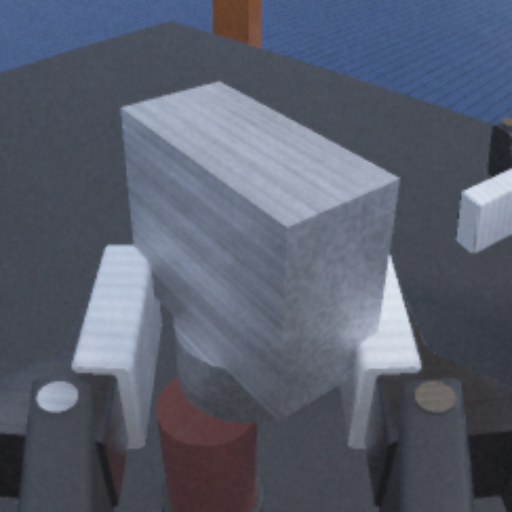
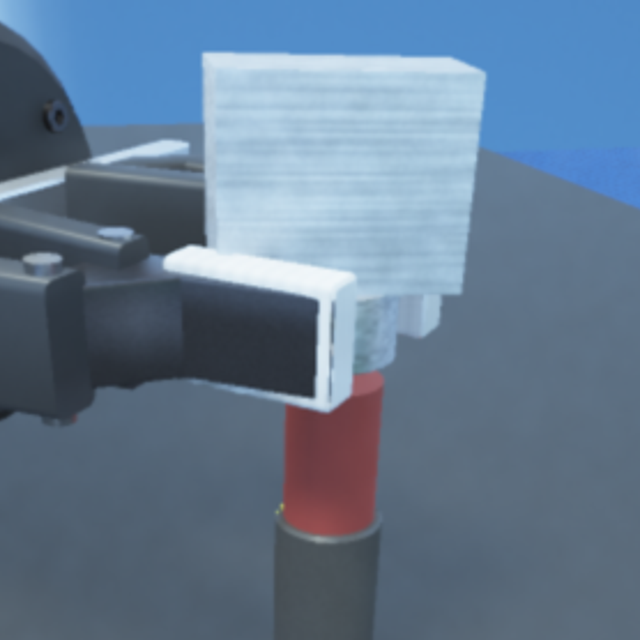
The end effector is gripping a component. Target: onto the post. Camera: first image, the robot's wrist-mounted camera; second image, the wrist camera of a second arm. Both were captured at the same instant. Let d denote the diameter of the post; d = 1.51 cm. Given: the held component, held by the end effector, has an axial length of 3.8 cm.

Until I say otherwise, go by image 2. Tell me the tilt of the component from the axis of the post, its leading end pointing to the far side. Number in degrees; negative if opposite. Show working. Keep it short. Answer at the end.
If it were straight, the component would be seen about 71° from end-on
It's seen about 70° from end-on
Its top leans 71 - 70 = 1° to the near side, so its leading end points to the far side
Final answer: 1
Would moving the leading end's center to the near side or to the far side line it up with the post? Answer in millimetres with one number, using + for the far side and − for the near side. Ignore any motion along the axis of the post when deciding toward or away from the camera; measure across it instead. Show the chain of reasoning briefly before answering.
Image 2: leading end at (327, 352), post at (334, 378)
Image 1: leading end at (245, 373), post at (206, 406)
Let g be the gap along the axis, d the offset away from image 2's camera, and s the offset to the right in image 2
s ≈ -1.2 mm
In image 2 it looks 3.6 mm out along the axis: 0.94 g + 0.35 d = 3.6
In image 1 it looks 5.9 mm across the axis (right is positive): -0.94 d - 0.33 s = 5.9
Solving: g = 6.0 mm, d = -5.9 mm
Final answer: 5.9
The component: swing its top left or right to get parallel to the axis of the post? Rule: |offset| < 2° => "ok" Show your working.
Leading end at (327, 352)
30 mm back along its center line: (337, 128)
If it were straight, that would be at (337, 128)
The difference has a component of 0.8 px right
At about 7.69 px/mm, that's 0.8 / 7.69 = 0.1 mm
Its top leans asin(0.1 / 30) = 0° that way
Final answer: ok
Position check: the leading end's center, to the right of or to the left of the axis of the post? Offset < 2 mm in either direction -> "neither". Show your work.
Leading end at (327, 352), post at (334, 378)
Gap along the axis ≈ 6.1 mm
Pushed straight on, it lands at (326, 392)
Its miss has a component of 7.9 px left
Scale that way ≈ 6.6 px/mm
Offset = 7.9 / 6.6 = 1.2 mm
Final answer: neither
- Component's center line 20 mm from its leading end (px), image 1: (245, 264)
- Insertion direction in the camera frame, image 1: [0.00, 0.89, 0.45]
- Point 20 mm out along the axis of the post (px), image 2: (340, 244)
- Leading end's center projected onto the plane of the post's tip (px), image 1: (245, 400)
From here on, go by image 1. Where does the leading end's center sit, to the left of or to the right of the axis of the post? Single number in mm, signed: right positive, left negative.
5.9
